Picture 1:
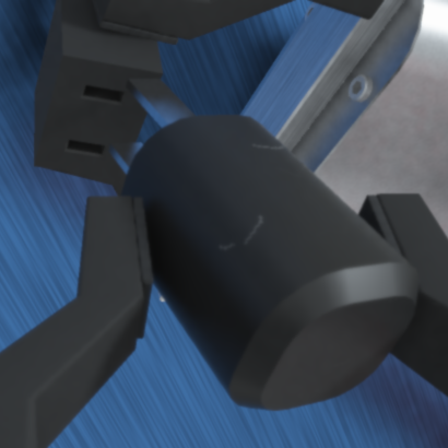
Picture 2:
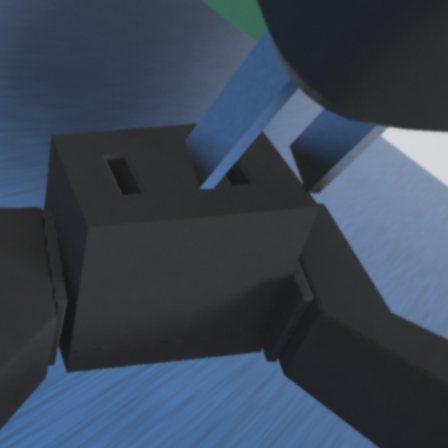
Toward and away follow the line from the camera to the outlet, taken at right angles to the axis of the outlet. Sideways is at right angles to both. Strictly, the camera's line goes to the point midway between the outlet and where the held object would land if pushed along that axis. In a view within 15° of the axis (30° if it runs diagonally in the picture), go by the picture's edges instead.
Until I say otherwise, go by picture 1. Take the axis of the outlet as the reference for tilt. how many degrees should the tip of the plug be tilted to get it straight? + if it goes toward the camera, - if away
+3°

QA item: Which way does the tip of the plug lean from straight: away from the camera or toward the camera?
The tip leans 3° away from the camera.

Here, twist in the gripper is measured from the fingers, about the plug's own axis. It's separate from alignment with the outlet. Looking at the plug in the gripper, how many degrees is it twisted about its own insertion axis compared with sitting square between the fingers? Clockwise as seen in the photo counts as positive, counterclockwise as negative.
11°

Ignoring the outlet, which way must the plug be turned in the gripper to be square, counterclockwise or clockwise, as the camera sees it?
It must be turned counterclockwise in the gripper.

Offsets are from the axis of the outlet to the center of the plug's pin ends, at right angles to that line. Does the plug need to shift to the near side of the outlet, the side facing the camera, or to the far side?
far

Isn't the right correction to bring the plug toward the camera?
No

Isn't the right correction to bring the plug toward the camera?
No

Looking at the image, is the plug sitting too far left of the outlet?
No

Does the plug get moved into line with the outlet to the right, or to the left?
left

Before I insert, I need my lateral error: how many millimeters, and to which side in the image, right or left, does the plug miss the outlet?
7 mm, right

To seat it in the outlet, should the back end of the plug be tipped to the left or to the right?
left
